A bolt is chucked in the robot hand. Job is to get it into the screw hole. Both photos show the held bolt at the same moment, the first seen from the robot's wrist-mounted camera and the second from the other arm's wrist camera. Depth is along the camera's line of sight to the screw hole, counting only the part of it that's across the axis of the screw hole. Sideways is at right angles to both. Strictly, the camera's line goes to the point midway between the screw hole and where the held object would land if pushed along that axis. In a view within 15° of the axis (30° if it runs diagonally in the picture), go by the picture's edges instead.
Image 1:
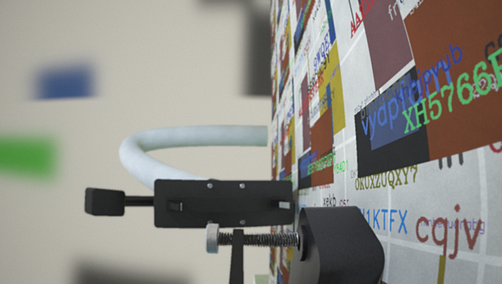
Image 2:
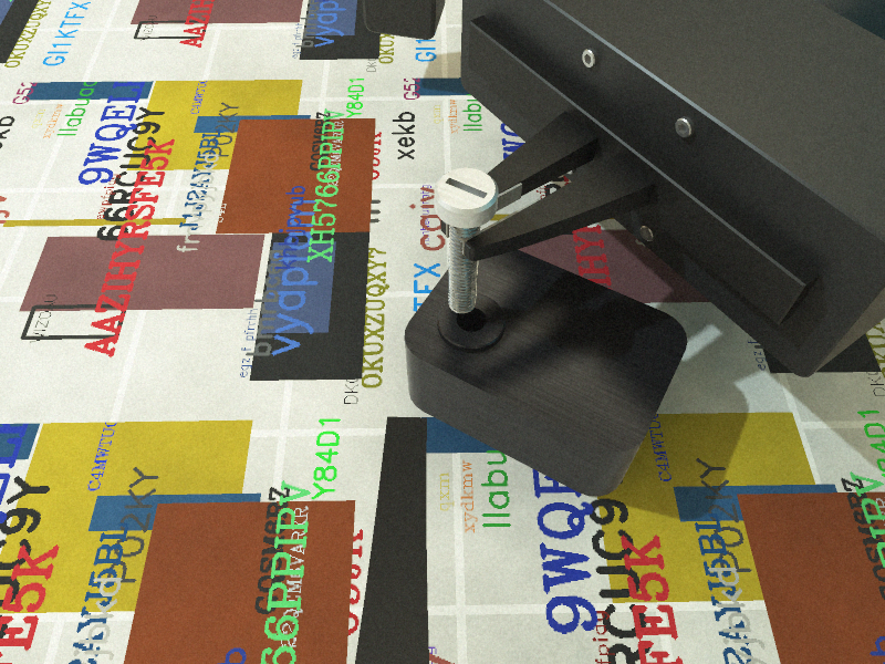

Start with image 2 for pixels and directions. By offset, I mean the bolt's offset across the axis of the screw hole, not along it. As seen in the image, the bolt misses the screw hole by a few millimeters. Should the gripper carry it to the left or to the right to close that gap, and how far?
To the right, 2.9 mm
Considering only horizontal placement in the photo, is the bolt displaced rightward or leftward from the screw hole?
It's displaced leftward.
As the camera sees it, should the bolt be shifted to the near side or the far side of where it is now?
the near side
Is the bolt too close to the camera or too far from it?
Too far
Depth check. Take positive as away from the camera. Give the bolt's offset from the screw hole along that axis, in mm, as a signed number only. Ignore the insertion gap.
+4.1
